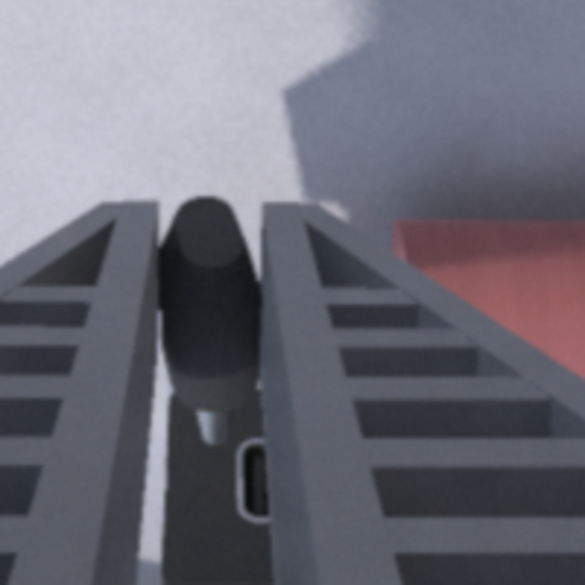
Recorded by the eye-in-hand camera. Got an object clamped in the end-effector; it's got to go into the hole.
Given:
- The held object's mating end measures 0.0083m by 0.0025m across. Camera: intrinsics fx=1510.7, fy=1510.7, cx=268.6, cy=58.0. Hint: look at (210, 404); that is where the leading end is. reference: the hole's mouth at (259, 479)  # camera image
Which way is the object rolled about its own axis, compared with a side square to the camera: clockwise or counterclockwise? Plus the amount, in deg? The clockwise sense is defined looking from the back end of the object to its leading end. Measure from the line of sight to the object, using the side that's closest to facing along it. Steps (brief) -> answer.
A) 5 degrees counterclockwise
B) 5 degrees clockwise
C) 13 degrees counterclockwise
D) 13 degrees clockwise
Across its leading end, its midline runs from (195, 407) to (224, 401)
Square to the camera, that would run from (195, 404) to (224, 404)
So it's rolled about 13° counterclockwise
Answer: C
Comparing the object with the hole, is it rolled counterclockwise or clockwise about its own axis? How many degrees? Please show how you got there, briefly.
Across its leading end, its midline runs from (195, 407) to (224, 401)
Matched to the hole, that would run from (195, 404) to (224, 404)
So it's rolled about 14° counterclockwise
Answer: 14 degrees counterclockwise
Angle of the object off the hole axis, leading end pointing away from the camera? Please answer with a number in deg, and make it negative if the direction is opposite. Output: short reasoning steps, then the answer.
If it were straight, the object would be seen about 46° from end-on
It's seen about 32° from end-on
Its back end leans 46 - 32 = 14° toward the camera, so its leading end points away from the camera
Answer: 14
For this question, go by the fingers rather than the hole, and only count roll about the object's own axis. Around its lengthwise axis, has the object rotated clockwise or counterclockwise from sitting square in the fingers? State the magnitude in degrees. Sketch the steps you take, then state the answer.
Across its leading end, its midline runs from (195, 407) to (224, 401)
Square in the fingers, that would run from (195, 404) to (224, 404)
So it's rolled about 14° counterclockwise
Answer: 14 degrees counterclockwise
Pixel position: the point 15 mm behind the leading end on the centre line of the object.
(209, 302)
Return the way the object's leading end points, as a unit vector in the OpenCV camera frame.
[-0.02, 0.70, 0.71]
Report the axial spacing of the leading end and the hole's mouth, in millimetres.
9.4
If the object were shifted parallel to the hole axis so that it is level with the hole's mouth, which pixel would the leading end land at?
(209, 481)
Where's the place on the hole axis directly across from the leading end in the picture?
(262, 402)
